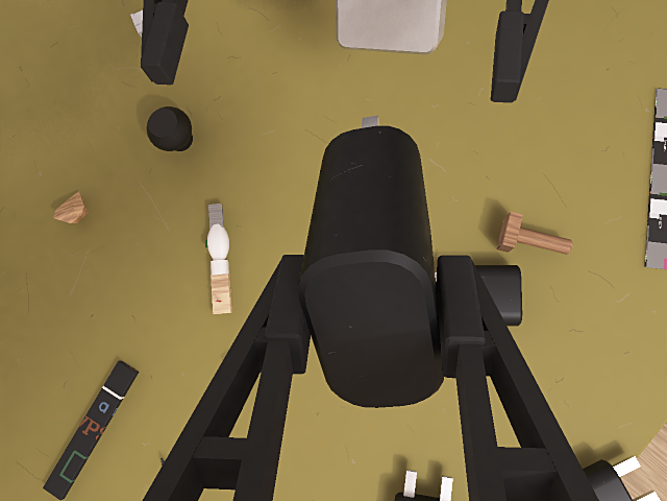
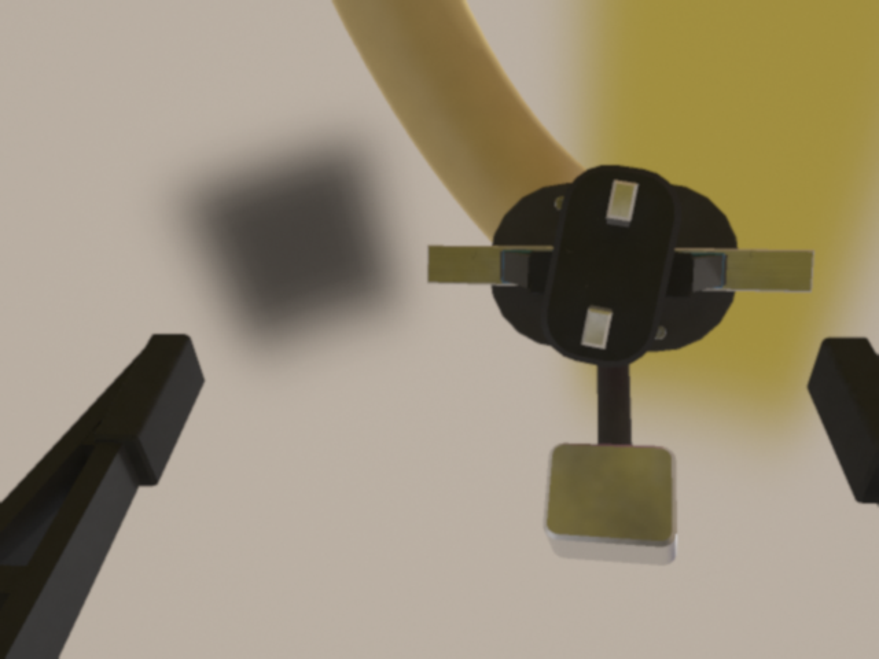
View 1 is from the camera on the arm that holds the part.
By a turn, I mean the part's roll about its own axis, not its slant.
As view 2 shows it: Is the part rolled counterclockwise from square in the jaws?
No
